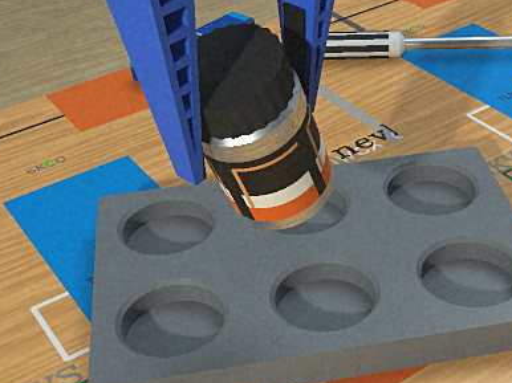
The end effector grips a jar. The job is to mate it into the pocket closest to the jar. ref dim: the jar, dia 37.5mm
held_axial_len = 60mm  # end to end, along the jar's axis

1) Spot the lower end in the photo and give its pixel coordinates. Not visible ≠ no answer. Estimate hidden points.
(284, 189)
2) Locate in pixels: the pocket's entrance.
(325, 292)
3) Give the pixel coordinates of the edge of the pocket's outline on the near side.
(328, 328)
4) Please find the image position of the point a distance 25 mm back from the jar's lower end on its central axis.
(262, 143)
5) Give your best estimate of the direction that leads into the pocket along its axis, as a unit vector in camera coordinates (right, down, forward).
[0.03, 0.74, 0.67]
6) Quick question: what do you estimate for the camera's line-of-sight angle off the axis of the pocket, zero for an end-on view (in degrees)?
48
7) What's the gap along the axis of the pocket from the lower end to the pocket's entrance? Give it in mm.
56.9 mm
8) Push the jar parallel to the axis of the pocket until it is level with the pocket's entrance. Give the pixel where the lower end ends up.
(295, 306)
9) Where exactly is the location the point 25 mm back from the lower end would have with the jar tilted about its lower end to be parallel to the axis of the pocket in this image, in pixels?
(278, 128)
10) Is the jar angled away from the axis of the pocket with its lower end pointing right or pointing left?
right
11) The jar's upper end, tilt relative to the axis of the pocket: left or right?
left
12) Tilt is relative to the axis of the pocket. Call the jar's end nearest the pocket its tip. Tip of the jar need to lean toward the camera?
Yes
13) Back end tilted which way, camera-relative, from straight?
Toward the camera.
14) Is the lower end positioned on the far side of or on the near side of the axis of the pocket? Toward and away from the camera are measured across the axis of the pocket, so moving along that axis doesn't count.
near side
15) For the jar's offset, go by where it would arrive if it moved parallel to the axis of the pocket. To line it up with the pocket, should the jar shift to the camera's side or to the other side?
the other side
